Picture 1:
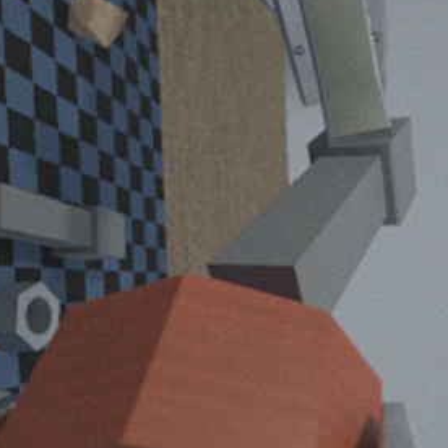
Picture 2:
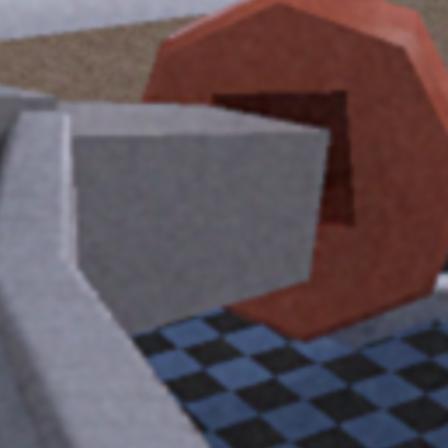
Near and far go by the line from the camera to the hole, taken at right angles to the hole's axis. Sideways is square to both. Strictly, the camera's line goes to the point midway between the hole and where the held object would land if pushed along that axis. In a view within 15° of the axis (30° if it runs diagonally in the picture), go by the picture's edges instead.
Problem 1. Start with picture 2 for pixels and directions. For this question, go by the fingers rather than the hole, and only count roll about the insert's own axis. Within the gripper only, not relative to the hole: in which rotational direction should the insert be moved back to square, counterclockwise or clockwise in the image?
Counterclockwise

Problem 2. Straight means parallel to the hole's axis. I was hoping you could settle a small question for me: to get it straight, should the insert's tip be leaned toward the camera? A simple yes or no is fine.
Yes

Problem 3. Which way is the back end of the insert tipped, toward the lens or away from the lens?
Toward the lens

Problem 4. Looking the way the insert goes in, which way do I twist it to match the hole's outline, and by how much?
Counterclockwise, 10°

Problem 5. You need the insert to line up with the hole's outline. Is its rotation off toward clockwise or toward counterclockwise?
It's off toward clockwise.

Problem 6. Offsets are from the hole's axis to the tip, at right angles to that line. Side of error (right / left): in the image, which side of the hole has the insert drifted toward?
Left

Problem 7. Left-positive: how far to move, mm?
-1.7 mm

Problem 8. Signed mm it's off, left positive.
1.7 mm

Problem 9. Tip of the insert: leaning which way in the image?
Right

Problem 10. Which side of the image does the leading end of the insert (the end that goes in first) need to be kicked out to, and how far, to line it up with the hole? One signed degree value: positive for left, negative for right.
20°
